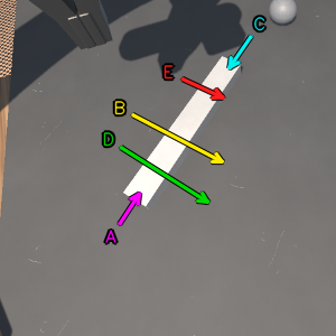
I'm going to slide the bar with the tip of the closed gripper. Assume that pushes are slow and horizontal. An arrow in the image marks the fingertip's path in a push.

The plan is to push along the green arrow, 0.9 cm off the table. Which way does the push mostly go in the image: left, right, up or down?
right

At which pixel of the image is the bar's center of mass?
(191, 124)

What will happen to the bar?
It slides, and turns counterclockwise by about 40° (seen from above).
